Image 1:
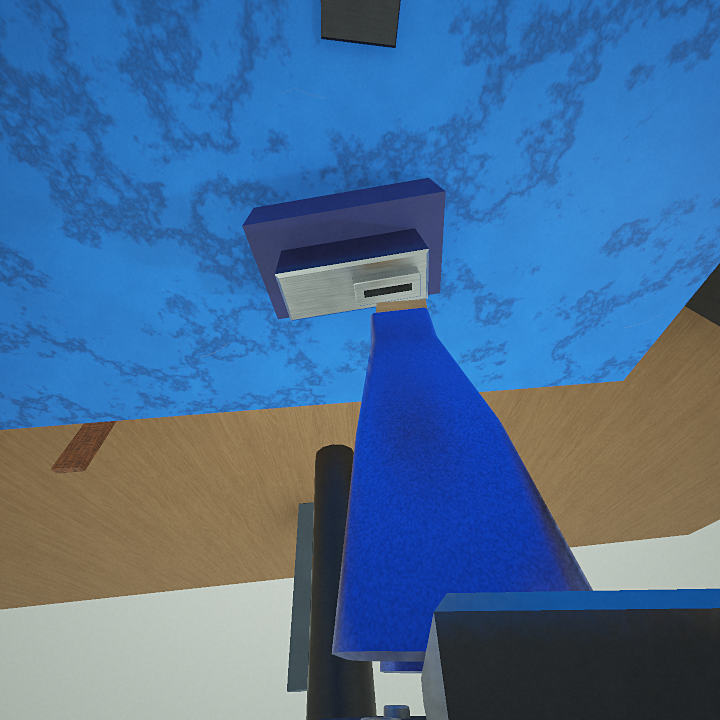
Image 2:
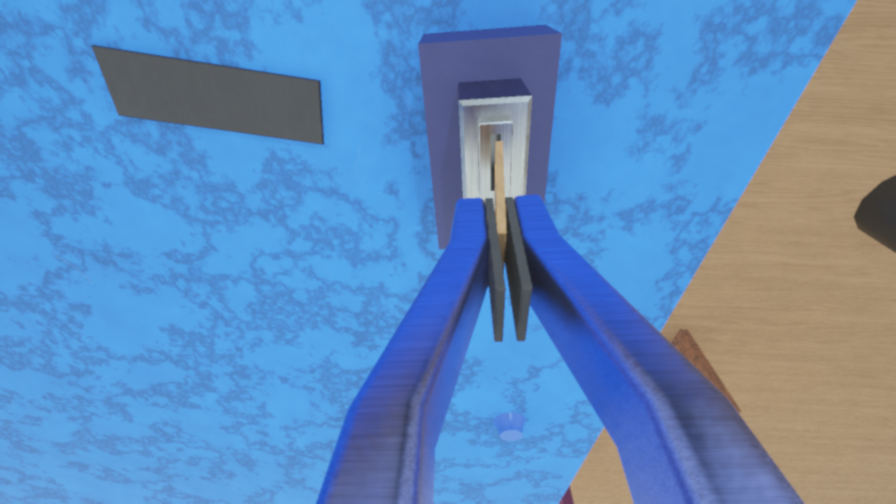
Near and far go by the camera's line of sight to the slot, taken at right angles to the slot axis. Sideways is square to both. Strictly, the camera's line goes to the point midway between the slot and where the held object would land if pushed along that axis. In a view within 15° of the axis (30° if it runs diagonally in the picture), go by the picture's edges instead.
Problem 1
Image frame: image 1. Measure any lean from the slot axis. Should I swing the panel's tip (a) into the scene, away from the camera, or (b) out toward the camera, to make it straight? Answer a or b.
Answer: b
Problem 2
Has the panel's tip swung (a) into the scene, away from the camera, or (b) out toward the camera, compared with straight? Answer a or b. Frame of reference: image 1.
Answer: a
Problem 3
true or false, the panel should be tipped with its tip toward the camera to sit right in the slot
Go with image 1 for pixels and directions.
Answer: true
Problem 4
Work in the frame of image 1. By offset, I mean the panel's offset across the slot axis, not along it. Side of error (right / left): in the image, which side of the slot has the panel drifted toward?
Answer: Right
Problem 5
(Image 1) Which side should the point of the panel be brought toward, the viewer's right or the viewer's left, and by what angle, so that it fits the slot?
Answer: The viewer's left, 9°
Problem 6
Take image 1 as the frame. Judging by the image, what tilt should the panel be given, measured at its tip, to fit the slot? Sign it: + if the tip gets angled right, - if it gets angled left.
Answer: -9°
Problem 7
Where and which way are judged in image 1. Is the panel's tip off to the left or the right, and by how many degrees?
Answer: The right, 9°
